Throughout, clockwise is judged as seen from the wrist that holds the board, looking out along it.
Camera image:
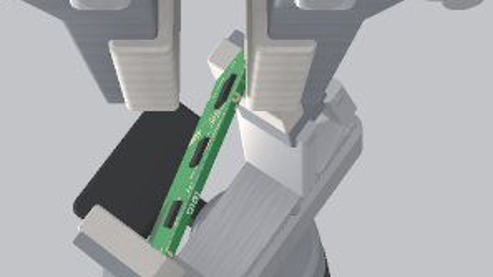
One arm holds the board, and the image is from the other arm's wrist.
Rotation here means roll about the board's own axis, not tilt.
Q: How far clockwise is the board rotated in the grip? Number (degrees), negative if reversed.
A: +14

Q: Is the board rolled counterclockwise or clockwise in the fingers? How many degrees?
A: Clockwise, 14 degrees
